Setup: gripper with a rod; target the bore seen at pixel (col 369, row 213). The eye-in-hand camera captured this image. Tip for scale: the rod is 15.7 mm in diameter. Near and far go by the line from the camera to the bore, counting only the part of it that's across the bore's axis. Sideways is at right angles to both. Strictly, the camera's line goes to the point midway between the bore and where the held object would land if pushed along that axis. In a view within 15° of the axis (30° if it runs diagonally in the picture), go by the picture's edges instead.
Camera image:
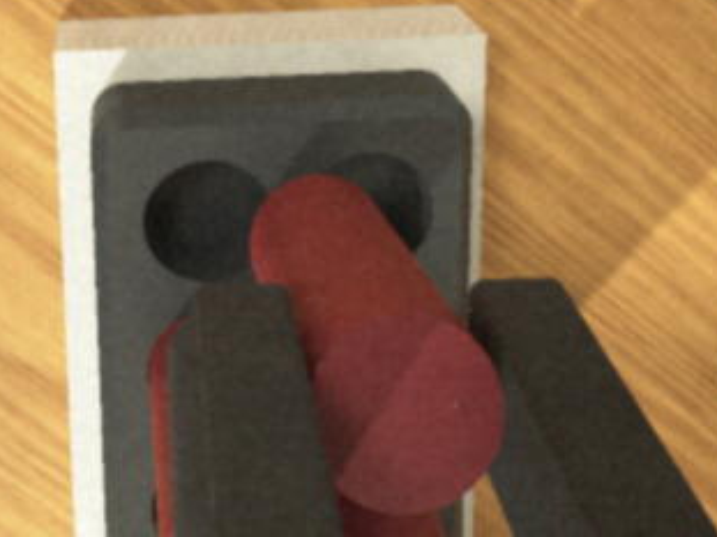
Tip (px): (318, 243)
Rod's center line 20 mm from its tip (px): (355, 316)
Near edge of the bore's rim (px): (346, 158)
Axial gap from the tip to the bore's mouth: 10 mm
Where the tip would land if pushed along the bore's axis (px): (302, 199)
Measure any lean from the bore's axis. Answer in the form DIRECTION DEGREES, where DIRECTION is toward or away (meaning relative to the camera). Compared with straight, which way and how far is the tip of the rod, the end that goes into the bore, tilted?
away 11
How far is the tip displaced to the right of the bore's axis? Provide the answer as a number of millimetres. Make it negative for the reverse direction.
-7
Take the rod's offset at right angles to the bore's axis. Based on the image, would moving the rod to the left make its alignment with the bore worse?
Yes
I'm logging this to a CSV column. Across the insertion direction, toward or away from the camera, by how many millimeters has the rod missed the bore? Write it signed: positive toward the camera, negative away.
5
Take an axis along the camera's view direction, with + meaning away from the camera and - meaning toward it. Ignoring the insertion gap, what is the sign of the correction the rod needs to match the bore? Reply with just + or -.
+
